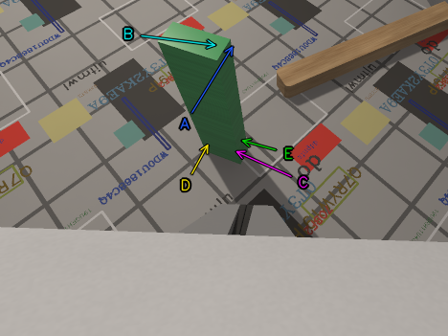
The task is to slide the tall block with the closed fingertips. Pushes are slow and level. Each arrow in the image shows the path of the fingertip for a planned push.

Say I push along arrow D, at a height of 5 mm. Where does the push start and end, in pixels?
From (191, 173) to (207, 145)

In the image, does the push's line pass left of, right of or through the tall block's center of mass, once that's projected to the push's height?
Left of it

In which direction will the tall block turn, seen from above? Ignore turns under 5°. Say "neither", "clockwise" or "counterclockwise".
clockwise
